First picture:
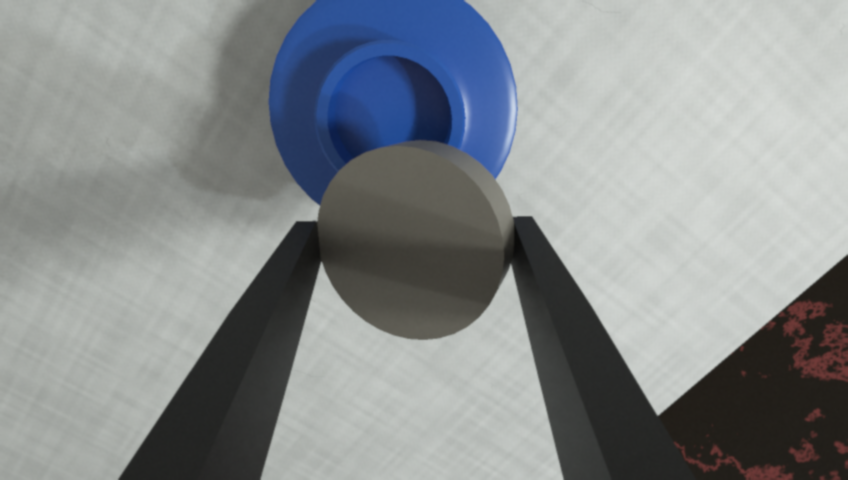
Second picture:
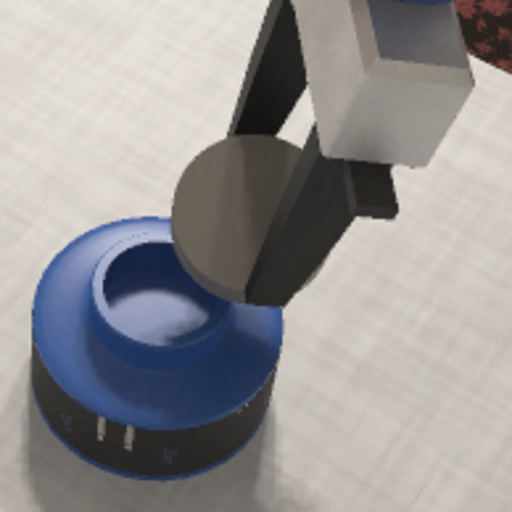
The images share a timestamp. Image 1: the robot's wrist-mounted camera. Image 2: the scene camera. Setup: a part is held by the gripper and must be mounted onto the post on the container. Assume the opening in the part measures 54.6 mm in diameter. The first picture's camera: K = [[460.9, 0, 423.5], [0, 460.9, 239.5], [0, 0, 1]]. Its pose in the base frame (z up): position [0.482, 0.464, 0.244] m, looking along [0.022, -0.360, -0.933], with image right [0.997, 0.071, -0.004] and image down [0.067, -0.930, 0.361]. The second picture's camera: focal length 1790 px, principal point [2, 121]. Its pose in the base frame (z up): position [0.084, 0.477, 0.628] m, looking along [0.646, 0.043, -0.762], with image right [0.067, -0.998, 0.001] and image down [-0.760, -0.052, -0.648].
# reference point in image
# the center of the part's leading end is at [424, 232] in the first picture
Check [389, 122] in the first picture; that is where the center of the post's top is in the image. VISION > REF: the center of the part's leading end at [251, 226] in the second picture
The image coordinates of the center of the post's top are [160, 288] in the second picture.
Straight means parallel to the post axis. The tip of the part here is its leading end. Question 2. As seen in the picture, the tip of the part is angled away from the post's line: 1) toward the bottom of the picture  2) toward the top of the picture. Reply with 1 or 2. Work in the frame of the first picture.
1
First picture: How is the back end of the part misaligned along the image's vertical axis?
Tilted up
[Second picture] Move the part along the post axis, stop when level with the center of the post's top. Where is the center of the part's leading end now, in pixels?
[245, 261]
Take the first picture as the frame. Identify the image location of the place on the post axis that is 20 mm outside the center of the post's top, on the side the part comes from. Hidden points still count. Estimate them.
[385, 130]
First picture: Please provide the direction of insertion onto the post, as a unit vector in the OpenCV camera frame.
[0.00, -0.36, 0.93]
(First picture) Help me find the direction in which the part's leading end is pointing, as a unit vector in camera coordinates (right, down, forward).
[0.36, -0.29, 0.89]
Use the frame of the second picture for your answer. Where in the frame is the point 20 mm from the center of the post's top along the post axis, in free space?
[164, 256]
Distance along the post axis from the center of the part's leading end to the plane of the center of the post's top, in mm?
22.3 mm
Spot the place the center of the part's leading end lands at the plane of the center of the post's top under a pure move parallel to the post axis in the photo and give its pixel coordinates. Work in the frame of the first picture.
[424, 211]
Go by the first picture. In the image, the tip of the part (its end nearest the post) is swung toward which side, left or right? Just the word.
right
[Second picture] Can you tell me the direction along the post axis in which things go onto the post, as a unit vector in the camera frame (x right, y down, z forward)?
[0.00, 0.65, 0.76]
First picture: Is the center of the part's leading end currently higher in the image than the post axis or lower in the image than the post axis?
Lower
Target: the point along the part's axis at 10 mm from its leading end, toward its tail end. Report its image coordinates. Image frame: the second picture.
[253, 218]
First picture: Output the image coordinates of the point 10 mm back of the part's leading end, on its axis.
[412, 241]
